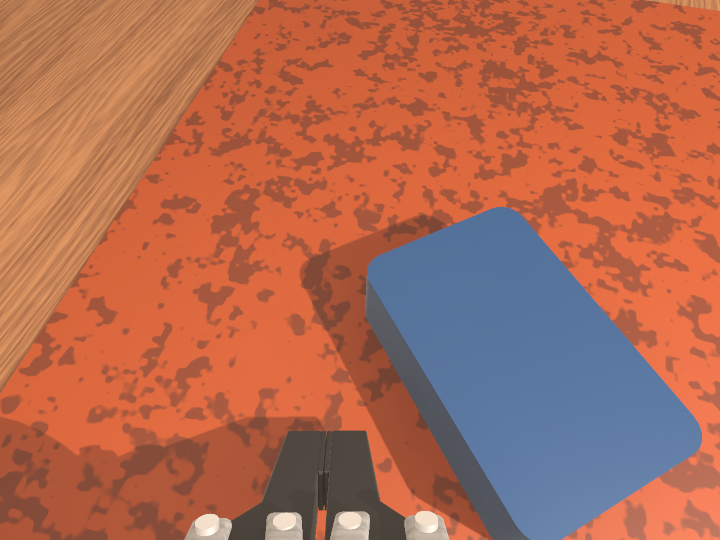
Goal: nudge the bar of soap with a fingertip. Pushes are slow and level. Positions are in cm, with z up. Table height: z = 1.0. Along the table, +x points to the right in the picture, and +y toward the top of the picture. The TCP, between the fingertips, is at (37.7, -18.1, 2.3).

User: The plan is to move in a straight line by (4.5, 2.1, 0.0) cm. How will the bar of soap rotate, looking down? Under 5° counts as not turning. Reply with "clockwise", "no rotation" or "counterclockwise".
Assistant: no rotation
